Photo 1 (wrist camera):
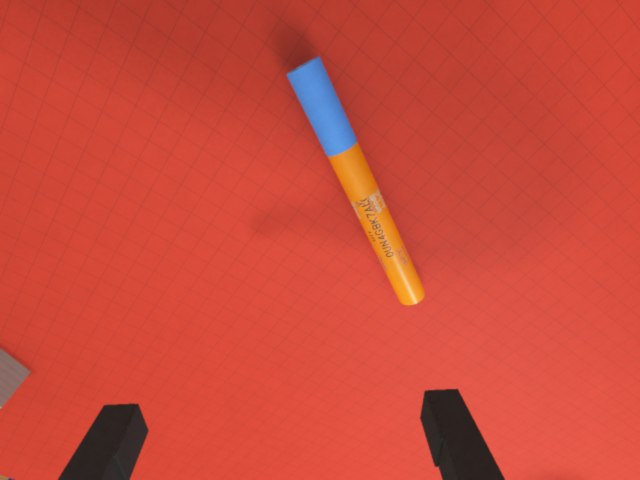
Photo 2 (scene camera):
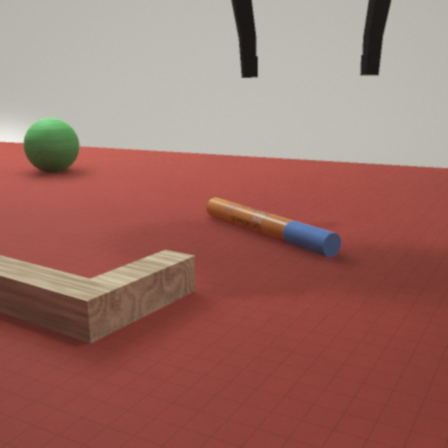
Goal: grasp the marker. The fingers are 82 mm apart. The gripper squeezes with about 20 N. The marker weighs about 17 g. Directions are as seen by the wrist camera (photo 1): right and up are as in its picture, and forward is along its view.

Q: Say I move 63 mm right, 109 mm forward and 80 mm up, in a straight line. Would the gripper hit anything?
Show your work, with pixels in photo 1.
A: Path of the gripper's tip: (284, 410) to (409, 190)
Height above the table: 113 mm to -18 mm
After 130 mm, a finger hits the table at (478, 193).
Answer: Yes

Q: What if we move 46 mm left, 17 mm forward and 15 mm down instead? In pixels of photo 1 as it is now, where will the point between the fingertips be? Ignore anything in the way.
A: (153, 431)

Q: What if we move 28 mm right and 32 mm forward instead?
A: (365, 372)

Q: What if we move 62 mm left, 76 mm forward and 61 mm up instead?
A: (174, 217)

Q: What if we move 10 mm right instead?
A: (317, 410)

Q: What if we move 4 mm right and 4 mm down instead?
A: (298, 423)

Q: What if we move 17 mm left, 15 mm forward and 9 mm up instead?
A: (237, 363)

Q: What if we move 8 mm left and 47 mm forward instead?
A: (276, 359)
